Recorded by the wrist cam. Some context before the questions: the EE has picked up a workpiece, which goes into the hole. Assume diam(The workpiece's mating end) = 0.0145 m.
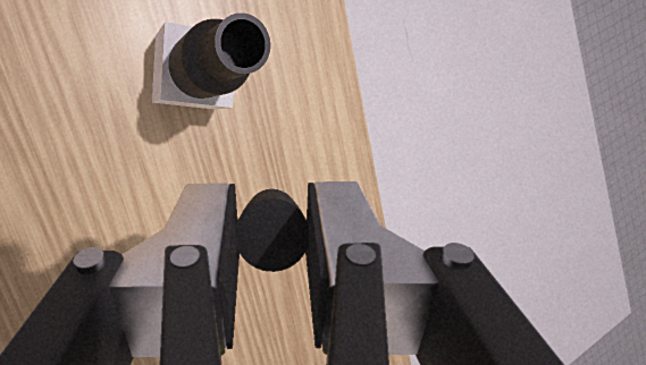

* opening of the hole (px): (243, 43)
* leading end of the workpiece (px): (271, 214)
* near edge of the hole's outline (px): (220, 42)
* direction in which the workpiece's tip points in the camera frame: [0.01, -0.15, 0.99]
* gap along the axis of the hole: 38 mm
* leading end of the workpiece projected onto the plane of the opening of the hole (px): (230, 191)
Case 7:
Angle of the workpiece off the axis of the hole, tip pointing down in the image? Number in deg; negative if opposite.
1
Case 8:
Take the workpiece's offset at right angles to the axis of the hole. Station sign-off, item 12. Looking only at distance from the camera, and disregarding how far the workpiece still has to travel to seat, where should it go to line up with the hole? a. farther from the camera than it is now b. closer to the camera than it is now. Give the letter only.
a
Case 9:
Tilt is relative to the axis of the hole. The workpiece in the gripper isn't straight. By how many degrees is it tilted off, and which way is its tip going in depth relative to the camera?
21°, tip away from the camera
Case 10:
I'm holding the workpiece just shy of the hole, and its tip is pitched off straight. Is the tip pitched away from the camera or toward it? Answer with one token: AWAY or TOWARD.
AWAY
